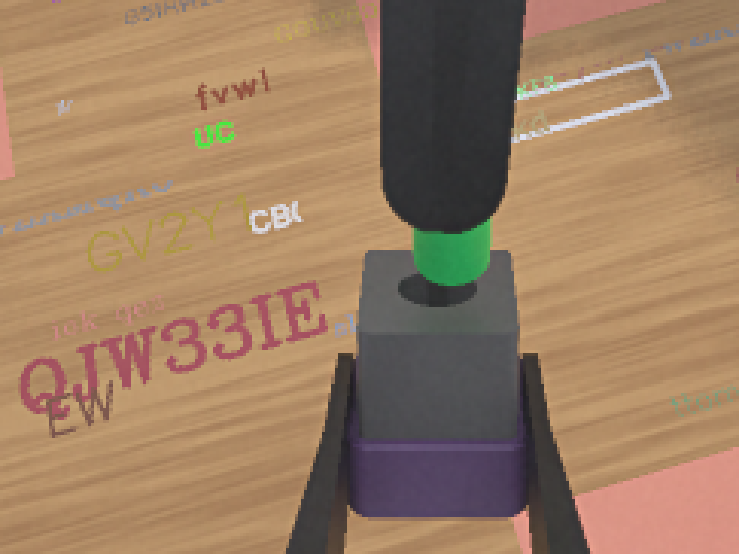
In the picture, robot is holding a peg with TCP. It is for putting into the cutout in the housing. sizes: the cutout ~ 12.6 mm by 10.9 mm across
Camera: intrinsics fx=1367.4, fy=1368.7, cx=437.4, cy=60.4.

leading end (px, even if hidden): [451, 257]
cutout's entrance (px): [437, 288]
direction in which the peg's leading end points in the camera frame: [0.00, 0.72, 0.70]
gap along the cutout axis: 4.6 mm
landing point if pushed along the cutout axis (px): [451, 288]
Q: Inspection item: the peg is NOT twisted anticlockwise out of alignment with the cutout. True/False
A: False
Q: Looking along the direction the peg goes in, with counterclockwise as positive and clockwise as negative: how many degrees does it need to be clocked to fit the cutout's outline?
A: -17.8°
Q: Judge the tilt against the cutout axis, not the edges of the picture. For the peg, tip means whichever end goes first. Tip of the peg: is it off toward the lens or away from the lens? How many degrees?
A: Away from the lens, 26.3°
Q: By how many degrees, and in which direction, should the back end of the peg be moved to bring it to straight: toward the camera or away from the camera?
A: 26.3°, away from the camera
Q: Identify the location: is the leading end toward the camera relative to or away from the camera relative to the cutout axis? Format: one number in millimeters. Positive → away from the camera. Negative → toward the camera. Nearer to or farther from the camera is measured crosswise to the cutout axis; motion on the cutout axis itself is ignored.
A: -0.1
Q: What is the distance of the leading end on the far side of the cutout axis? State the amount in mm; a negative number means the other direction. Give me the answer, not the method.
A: -0.1
